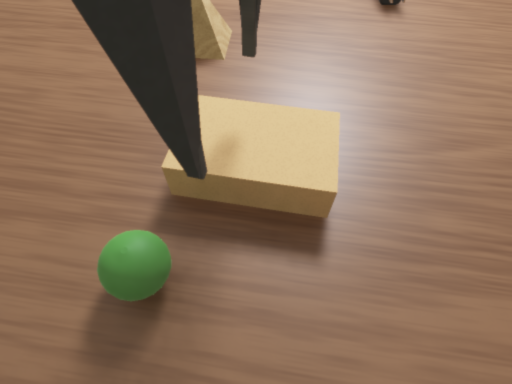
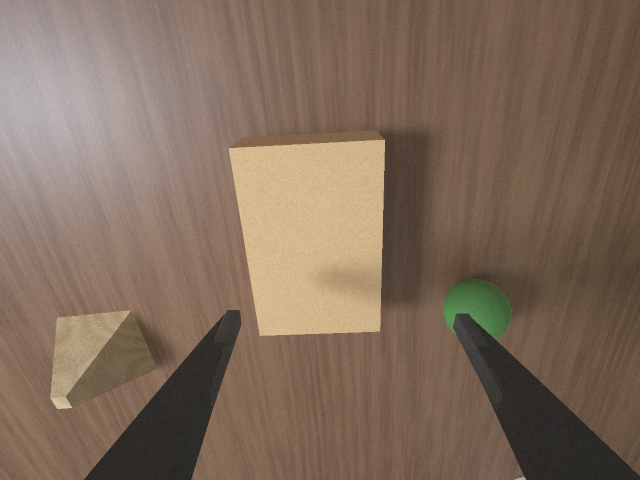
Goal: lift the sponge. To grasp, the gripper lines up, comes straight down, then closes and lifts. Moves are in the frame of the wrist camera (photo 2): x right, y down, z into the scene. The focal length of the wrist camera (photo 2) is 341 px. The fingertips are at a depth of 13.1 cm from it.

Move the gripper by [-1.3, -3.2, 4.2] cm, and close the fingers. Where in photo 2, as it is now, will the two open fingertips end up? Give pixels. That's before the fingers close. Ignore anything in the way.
[235, 235] and [396, 238]

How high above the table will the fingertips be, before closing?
0.9 cm

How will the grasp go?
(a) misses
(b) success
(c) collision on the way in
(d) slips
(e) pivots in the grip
b

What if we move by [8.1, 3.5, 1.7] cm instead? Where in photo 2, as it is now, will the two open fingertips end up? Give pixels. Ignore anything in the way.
[436, 388] and [625, 391]

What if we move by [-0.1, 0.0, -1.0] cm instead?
[232, 323] and [462, 327]

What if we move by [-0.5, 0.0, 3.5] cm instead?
[247, 301] and [415, 303]
